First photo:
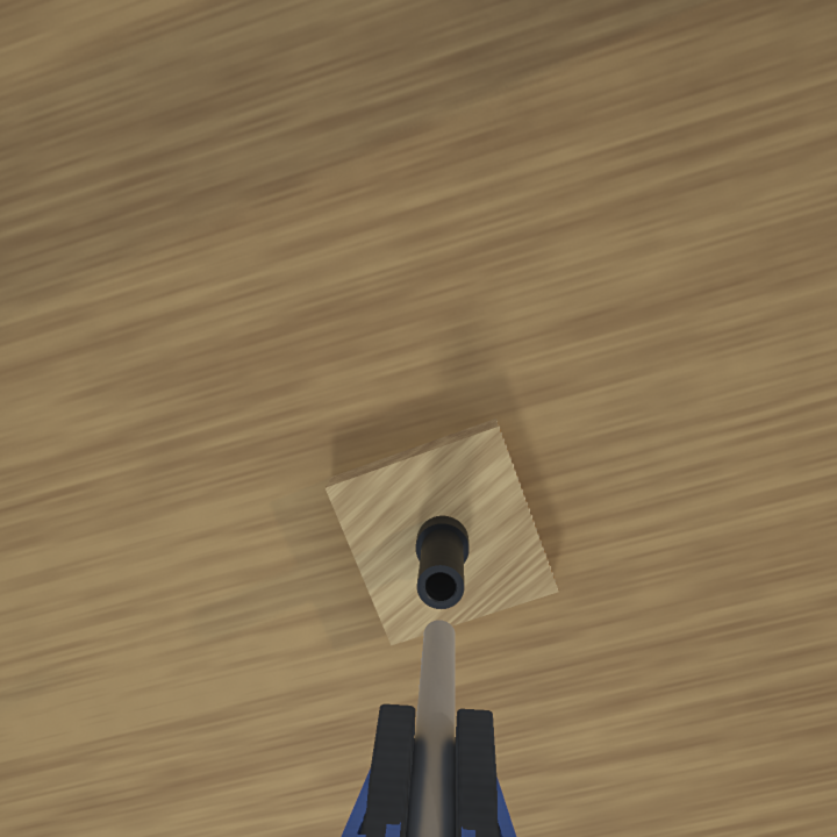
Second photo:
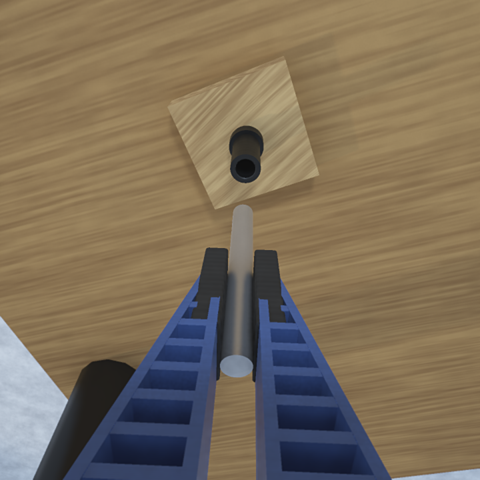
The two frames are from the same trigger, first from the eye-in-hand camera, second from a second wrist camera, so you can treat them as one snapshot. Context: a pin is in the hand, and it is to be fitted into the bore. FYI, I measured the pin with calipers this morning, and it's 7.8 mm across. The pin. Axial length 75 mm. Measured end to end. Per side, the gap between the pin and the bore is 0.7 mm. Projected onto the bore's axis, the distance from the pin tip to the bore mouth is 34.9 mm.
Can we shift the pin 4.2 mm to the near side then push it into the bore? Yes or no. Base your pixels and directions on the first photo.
No. That move goes the wrong way. Move the pin 4.2 mm to the far side. Then slide it straight in.
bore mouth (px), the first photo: [440, 587]
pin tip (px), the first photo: [439, 634]
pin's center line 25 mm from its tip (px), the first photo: [436, 694]
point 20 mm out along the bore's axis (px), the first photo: [439, 620]
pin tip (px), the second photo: [242, 213]
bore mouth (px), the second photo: [245, 169]
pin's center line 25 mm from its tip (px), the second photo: [241, 248]
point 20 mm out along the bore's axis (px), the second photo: [244, 187]
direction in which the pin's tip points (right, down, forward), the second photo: [0.03, -0.53, 0.84]
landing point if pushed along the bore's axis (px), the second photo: [244, 177]
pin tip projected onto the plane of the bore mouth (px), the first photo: [442, 574]
